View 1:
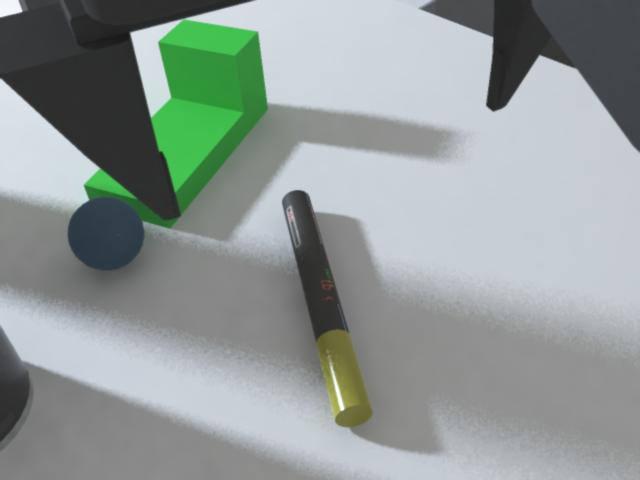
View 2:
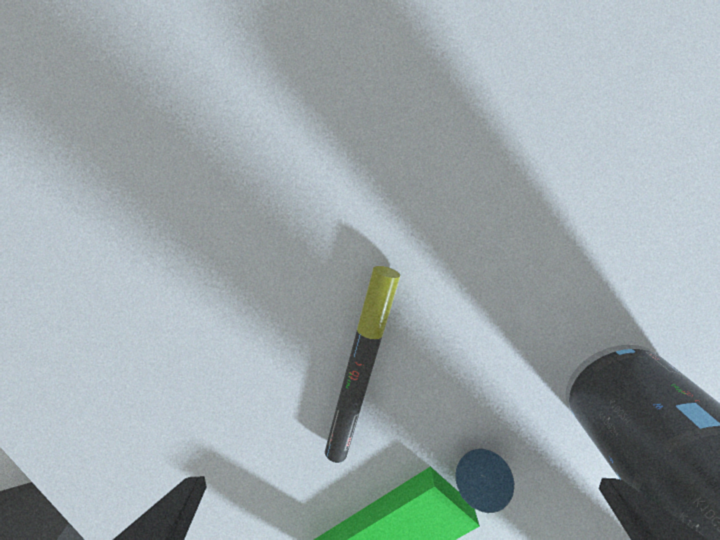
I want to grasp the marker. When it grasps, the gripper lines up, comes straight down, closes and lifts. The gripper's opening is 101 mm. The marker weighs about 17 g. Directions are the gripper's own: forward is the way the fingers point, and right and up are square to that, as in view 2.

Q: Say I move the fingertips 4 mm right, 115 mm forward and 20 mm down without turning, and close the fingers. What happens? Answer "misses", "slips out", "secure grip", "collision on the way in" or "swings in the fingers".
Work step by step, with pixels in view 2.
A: Open fingertips: (298, 326) and (479, 326)
Their height above the table: 23 mm
Way in: clear.
Between the pads: nothing. They close 7 mm short of it.
Answer: misses
